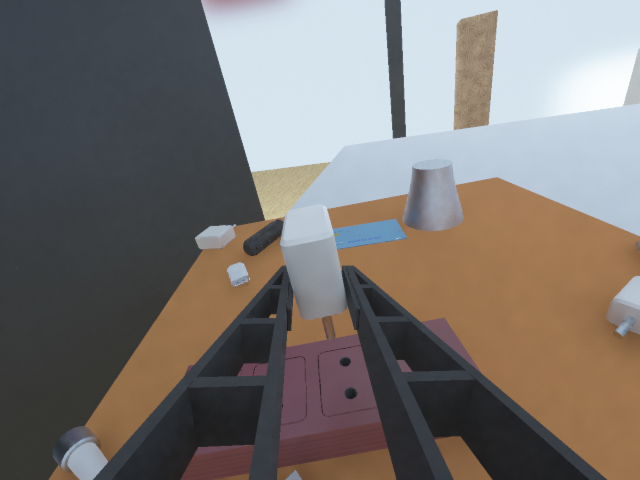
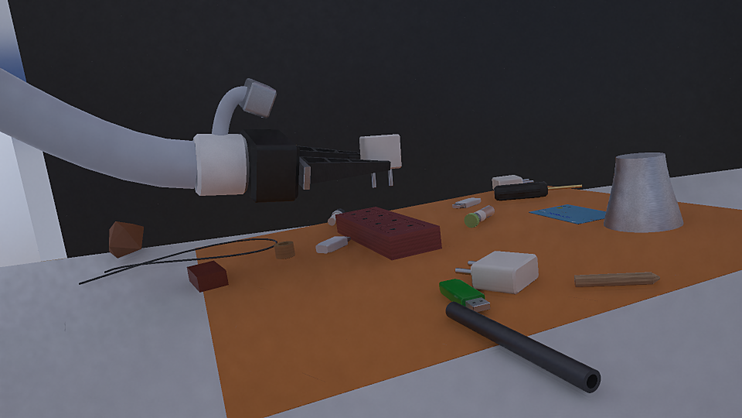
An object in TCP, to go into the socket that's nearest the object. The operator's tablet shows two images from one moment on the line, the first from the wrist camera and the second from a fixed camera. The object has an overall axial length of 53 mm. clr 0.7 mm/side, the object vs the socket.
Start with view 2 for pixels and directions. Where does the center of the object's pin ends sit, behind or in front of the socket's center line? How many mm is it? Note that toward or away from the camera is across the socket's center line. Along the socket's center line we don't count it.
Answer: behind, 4 mm
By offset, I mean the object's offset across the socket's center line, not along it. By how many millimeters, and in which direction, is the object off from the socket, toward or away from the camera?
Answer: 4 mm away from the camera
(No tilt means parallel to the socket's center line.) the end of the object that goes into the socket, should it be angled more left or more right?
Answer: right
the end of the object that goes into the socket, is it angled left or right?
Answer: left
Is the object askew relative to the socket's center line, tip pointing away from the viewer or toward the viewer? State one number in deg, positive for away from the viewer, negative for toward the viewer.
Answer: -2
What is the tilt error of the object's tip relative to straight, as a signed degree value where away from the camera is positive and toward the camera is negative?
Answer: -2°
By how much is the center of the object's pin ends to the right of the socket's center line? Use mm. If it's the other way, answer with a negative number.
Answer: +1
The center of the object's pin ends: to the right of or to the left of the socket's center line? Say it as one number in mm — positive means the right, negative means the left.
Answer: +1
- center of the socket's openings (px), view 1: (347, 376)
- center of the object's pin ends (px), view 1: (329, 323)
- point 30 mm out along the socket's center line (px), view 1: (339, 335)
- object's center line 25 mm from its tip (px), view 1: (319, 278)
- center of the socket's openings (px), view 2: (386, 221)
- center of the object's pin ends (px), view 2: (382, 186)
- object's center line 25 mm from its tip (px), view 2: (381, 162)
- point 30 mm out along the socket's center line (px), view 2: (382, 193)
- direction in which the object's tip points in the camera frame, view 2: [0.07, 0.99, 0.14]
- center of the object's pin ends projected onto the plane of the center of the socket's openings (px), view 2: (386, 221)
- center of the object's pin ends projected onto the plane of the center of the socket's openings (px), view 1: (340, 374)
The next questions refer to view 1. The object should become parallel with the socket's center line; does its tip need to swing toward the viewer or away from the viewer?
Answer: away
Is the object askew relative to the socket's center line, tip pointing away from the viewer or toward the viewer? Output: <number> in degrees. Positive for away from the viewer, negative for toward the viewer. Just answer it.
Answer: -4
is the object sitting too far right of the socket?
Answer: no
